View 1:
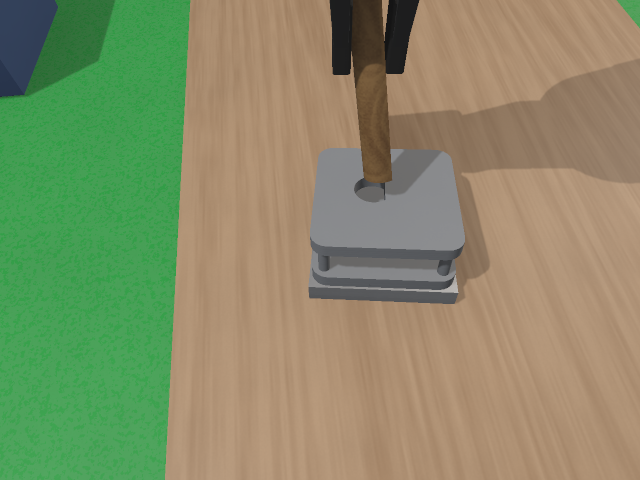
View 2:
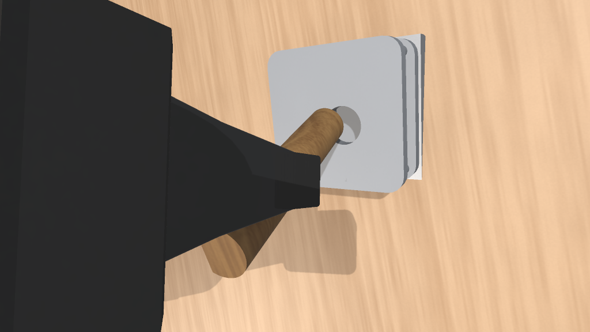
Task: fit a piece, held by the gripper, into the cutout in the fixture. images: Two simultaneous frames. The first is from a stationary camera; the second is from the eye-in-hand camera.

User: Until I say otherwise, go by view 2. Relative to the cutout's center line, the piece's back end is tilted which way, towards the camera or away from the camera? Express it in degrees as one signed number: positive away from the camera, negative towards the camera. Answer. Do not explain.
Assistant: -3
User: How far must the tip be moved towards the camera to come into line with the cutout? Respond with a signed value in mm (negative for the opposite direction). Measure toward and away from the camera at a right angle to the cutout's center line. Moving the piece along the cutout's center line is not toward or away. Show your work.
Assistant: View 2: tip at [326, 125], cutout at [342, 125]
View 1: tip at [381, 174], cutout at [373, 189]
Let g be the gap along the axis, d the offset away from view 2's camera, and s the offset downward in view 2
s ≈ -2.3 mm
In view 2 it looks 6.1 mm out along the axis: 0.43 g + 0.9 d + 0.02 s = 6.1
In view 1 it looks 6.1 mm out along the axis: 0.74 g + 0.22 d + 0.64 s = 6.1
Solving: g = 9.6 mm, d = 2.3 mm
So: 2.3
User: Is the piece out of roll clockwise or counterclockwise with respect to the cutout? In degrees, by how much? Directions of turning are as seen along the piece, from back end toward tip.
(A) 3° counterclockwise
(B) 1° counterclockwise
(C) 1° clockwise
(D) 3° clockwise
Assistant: A
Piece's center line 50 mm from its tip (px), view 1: [371, 49]
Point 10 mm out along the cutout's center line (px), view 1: [374, 171]
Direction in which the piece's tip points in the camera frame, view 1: [0.14, 0.82, 0.56]
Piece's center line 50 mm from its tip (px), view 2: [273, 188]
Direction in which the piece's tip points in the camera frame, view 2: [0.38, -0.46, 0.81]
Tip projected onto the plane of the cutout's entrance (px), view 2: [336, 121]
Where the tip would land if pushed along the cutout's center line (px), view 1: [379, 191]
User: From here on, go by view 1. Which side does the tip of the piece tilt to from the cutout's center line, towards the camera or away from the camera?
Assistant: Towards
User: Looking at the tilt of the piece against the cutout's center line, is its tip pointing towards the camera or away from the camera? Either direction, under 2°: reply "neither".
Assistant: Towards
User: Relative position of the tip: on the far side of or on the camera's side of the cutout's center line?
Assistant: Camera's side
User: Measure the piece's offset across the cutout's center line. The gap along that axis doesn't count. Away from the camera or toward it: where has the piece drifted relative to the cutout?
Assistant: Toward it
